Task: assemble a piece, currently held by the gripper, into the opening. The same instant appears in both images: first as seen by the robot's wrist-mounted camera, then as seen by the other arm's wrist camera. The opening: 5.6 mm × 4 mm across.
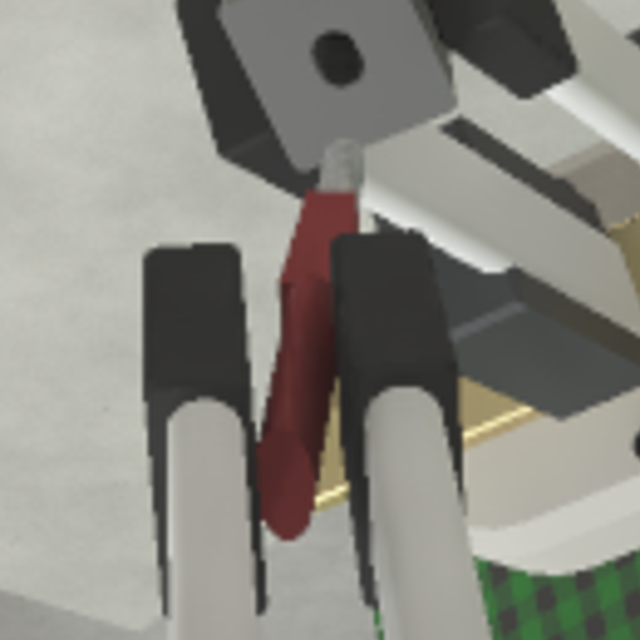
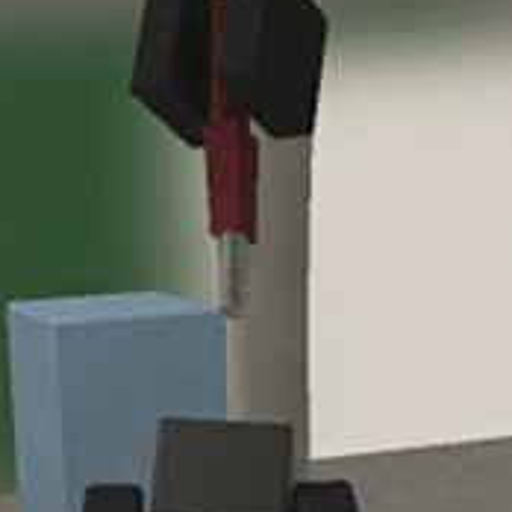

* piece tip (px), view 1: (345, 163)
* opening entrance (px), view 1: (338, 59)
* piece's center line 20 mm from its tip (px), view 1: (323, 278)
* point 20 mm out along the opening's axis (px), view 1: (342, 155)
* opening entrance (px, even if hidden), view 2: (232, 441)
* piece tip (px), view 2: (234, 313)
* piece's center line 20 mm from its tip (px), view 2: (232, 179)
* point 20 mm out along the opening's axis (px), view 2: (244, 295)
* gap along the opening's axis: 17 mm
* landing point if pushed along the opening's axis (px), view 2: (224, 436)
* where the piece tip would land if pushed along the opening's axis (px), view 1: (341, 84)
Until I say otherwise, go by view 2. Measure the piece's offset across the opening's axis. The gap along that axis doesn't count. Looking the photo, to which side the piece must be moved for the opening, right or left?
Right
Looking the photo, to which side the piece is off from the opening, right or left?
Left
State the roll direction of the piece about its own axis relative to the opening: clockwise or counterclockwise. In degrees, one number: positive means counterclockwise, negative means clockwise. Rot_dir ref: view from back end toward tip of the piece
-21.1
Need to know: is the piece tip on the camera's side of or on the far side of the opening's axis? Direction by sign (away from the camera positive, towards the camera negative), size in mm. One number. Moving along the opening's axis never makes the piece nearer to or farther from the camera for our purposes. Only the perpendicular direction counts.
-2
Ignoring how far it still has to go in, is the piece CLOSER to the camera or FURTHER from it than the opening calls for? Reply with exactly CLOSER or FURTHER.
CLOSER
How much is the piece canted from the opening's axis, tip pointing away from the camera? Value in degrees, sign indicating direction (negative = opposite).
-2.7
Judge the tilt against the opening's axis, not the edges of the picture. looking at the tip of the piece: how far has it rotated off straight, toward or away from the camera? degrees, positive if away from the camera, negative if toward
-2.7°
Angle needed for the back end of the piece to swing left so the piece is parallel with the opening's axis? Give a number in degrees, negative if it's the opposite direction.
-5.4
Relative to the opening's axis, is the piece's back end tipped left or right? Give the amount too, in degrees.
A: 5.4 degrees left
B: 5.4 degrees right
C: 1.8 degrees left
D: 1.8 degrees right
A
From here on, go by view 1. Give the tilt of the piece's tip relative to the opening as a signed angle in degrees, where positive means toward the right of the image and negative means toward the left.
+6.0°
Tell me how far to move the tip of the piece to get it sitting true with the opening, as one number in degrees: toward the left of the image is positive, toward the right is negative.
6.0°
